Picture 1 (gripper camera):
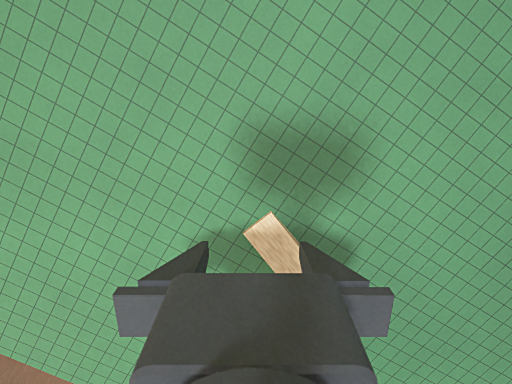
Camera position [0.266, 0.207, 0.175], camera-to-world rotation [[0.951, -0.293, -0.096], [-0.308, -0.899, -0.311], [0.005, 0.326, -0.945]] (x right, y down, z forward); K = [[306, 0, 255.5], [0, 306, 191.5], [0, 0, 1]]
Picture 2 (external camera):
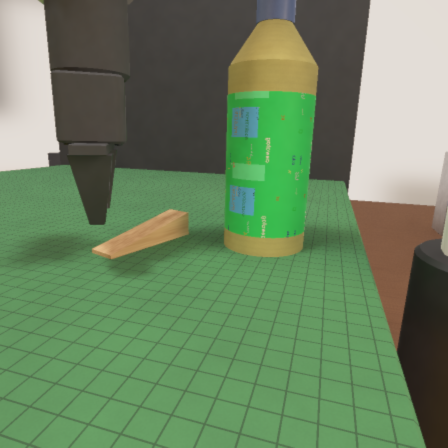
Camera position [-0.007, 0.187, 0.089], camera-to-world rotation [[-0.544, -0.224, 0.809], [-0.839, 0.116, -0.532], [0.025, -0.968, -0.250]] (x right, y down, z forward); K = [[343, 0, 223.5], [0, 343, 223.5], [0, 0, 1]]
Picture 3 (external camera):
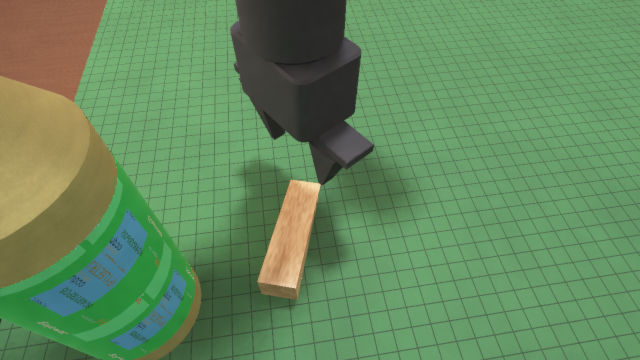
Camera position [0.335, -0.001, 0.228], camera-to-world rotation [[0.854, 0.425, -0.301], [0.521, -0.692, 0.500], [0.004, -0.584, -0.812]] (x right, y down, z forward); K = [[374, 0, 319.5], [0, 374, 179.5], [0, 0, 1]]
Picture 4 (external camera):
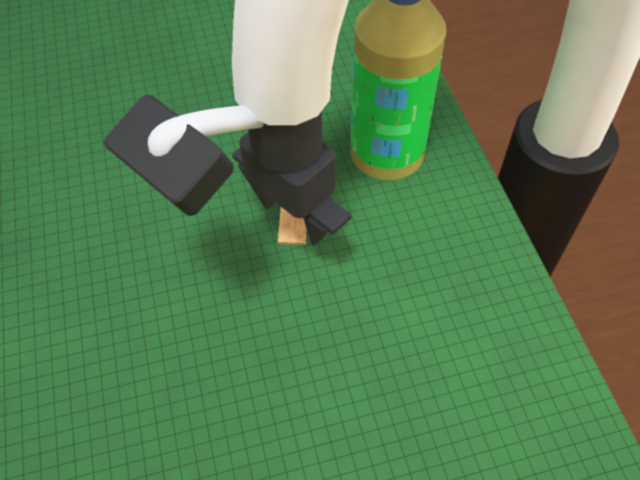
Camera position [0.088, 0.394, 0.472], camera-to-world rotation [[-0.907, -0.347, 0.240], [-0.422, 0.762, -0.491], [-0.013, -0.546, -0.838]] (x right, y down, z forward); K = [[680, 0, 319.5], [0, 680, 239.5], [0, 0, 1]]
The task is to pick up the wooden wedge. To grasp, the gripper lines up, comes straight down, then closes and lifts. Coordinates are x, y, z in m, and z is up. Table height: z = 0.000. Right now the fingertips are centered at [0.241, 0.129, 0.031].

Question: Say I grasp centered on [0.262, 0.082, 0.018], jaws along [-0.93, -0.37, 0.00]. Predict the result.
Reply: The fingers miss it, and close on air.
